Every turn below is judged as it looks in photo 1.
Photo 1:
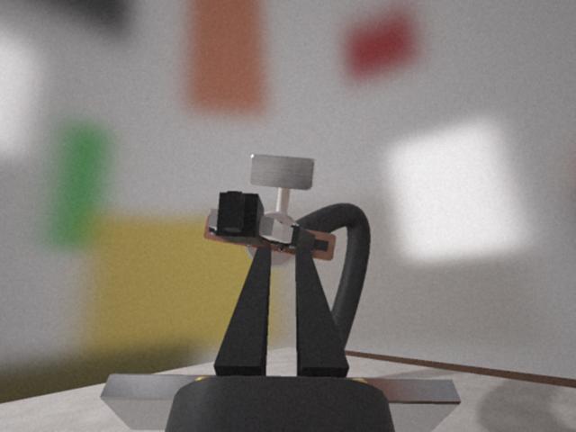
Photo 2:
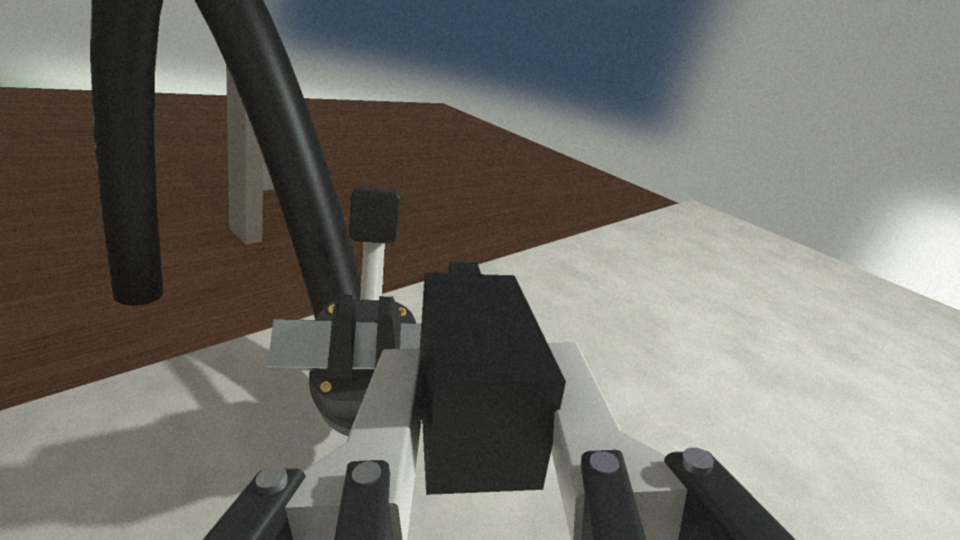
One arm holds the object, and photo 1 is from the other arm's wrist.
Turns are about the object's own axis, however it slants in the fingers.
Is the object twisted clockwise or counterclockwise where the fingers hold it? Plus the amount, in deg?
Counterclockwise, 8 deg

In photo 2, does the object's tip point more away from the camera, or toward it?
Away

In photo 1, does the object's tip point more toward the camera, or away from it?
Toward
